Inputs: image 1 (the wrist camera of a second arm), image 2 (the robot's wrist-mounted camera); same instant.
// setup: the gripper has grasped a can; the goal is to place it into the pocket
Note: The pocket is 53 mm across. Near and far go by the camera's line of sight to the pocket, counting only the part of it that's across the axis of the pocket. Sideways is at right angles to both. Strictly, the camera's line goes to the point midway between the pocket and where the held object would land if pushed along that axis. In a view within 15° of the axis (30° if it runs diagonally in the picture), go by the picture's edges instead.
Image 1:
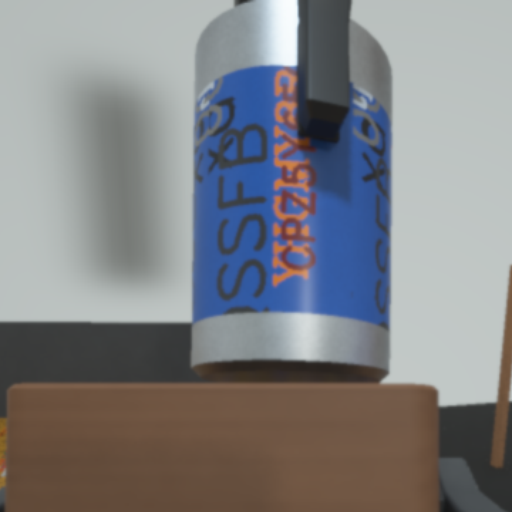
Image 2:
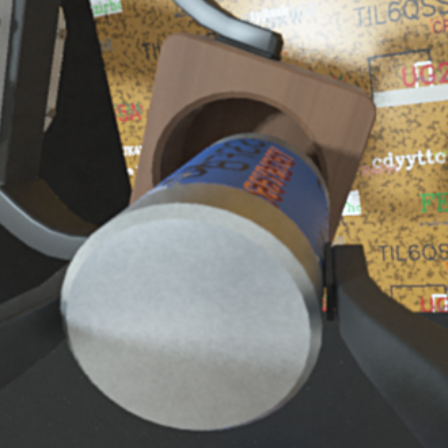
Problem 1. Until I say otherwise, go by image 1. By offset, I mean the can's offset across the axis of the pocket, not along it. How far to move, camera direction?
7 mm toward the camera.
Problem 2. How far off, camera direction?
7 mm too far from the camera.
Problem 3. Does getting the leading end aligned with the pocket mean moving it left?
Yes
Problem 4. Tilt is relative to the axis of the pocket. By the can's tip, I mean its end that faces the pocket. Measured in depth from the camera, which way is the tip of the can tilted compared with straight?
Away from the camera
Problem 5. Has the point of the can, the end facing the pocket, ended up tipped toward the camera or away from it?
Away from it
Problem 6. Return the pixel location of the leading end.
(293, 380)
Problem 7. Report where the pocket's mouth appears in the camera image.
(269, 399)
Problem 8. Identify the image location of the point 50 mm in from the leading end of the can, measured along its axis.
(295, 173)
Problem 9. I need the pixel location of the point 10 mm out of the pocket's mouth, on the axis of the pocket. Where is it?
(270, 355)
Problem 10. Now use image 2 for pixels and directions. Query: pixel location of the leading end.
(257, 204)
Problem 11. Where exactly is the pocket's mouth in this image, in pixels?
(240, 181)
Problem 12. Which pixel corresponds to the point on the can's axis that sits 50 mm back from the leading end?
(221, 272)
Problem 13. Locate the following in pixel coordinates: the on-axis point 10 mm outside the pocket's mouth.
(235, 189)
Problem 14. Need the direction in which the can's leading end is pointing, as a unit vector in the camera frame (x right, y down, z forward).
[0.00, -0.33, 0.95]
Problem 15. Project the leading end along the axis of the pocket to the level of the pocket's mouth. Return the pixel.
(259, 199)
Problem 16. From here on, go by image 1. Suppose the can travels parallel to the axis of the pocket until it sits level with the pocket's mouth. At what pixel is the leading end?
(293, 402)
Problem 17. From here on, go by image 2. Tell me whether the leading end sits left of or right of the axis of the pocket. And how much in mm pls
Right, 8 mm
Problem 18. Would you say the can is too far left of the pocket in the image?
No
